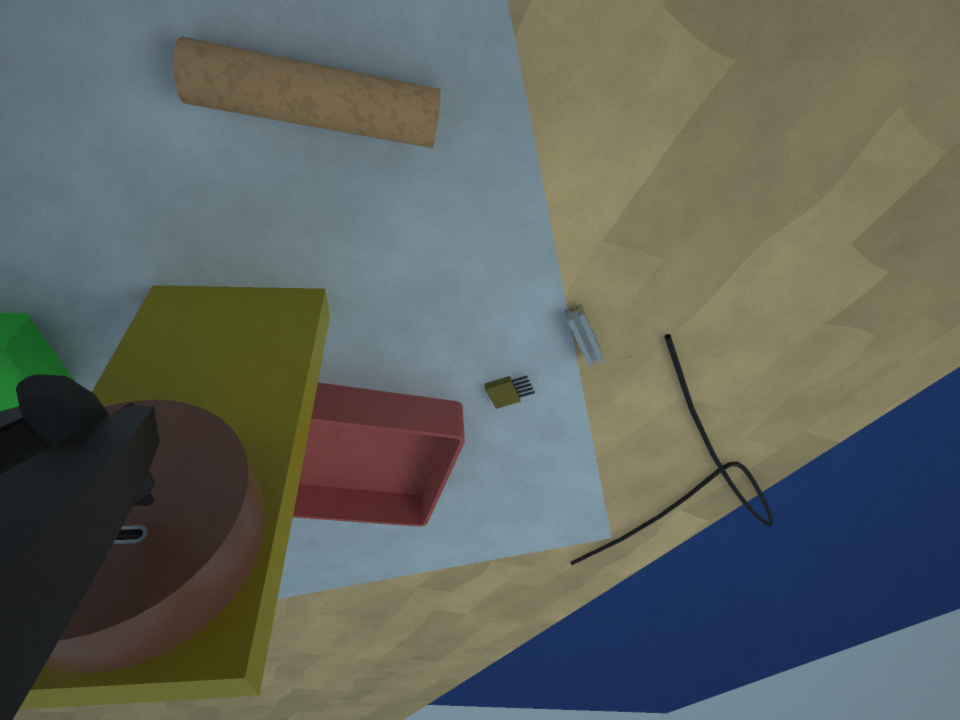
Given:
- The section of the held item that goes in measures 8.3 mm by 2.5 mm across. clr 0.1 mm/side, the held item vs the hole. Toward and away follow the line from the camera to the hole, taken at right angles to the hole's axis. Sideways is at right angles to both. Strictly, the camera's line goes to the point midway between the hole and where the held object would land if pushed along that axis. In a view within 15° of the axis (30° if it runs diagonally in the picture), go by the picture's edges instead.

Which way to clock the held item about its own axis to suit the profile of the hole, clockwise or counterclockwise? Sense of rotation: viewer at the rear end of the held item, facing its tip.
Counterclockwise
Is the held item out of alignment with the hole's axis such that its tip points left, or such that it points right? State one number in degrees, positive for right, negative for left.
+1
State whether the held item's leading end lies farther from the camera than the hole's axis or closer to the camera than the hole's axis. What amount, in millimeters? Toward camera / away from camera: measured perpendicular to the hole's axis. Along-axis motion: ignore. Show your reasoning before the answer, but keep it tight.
Tip at (136, 501), hole at (124, 534)
Gap along the axis ≈ 6.2 mm
Pushed straight in, it lands at (145, 513)
Its miss has a component of 5.5 px farther from the camera
Scale that way ≈ 3.18 px/mm
Offset = 5.5 / 3.18 = 1.7 mm
Answer: Farther, 1.7 mm
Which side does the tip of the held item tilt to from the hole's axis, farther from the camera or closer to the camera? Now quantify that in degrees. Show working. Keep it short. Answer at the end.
If it were straight, the held item would be seen about 39° from end-on
It's seen about 37° from end-on
Its rear end leans 39 - 37 = 2° closer to the camera, so its tip points farther from the camera
Answer: Farther, 2 degrees
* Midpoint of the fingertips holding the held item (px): (101, 419)
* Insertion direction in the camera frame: [-0.08, 0.70, 0.71]
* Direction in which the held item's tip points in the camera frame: [-0.08, 0.67, 0.73]
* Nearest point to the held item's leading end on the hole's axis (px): (114, 522)
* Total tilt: 2 degrees
